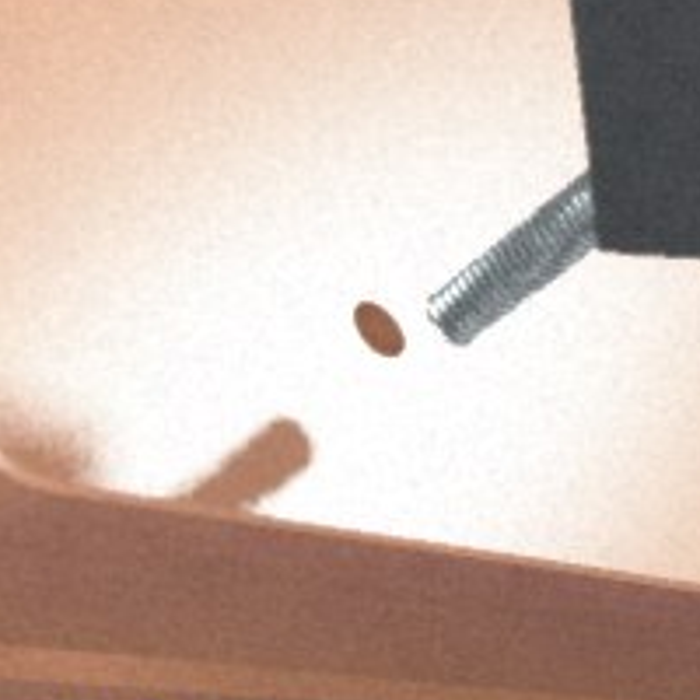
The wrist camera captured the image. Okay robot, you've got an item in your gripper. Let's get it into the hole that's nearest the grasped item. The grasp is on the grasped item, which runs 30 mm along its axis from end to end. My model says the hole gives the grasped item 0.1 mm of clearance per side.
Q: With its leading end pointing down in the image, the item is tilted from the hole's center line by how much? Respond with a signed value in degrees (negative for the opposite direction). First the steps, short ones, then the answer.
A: Leading end at (448, 321)
10 mm back along its center line: (567, 227)
If it were straight, that would be at (567, 227)
The difference has a component of 0.0 px down in the image
At about 17.81 px/mm, that's 0.0 / 17.81 = 0.0 mm
Its back end leans asin(0.0 / 10) = 0° that way
=> 0
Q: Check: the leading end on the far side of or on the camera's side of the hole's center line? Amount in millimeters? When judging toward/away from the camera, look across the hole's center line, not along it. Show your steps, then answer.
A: Leading end at (448, 321), hole at (379, 329)
Gap along the axis ≈ 7.0 mm
Pushed straight in, it lands at (369, 382)
Its miss has a component of 40.4 px towards the camera
Scale that way ≈ 10.01 px/mm
Offset = 40.4 / 10.01 = 4.0 mm
=> camera's side, 4.0 mm
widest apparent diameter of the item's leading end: 69 px
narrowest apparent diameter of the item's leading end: 39 px
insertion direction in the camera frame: [-0.73, 0.57, 0.38]
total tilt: 0 degrees
